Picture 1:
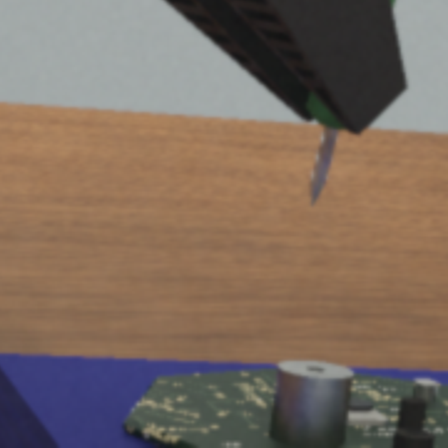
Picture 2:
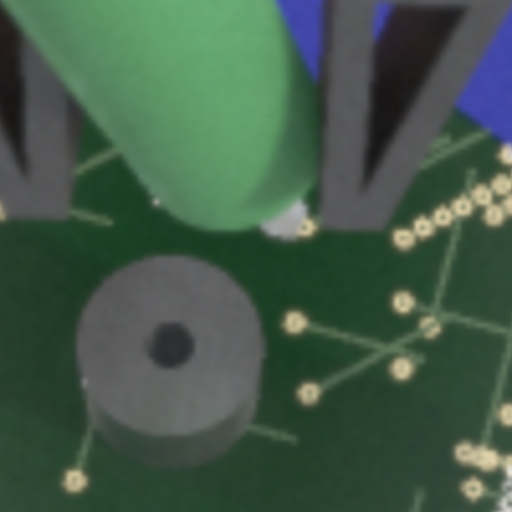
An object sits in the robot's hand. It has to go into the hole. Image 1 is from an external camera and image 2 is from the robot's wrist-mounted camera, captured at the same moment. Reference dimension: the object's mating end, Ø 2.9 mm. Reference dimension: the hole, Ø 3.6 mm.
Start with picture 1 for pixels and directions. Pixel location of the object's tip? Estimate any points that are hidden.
[311, 205]
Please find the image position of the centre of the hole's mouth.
[315, 369]
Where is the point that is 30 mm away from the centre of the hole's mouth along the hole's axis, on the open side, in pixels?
[337, 199]
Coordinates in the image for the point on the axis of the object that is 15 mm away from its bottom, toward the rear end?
[331, 128]
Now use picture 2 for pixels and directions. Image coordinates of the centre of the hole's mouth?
[170, 345]
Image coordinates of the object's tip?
[294, 235]
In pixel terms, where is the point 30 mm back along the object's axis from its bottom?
[180, 53]
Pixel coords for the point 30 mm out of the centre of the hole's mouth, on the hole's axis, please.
[163, 220]
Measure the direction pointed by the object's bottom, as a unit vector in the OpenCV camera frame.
[0.19, 0.24, 0.95]
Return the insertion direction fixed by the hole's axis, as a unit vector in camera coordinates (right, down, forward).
[-0.04, 0.23, 0.97]
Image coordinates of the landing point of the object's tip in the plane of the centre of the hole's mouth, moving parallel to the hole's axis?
[280, 347]
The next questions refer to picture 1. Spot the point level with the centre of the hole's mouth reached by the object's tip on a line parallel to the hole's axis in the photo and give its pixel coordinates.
[291, 358]
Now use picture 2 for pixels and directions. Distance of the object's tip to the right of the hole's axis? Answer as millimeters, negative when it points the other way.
8.1
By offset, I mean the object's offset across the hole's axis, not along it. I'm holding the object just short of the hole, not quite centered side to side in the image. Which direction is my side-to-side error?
Rightward.
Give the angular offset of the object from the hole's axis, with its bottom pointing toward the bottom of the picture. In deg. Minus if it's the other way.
1
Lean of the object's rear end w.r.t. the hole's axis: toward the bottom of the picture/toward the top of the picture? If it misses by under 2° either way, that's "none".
none
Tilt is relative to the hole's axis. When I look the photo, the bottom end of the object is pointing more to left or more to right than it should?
right
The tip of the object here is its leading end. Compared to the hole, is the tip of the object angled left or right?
Right.
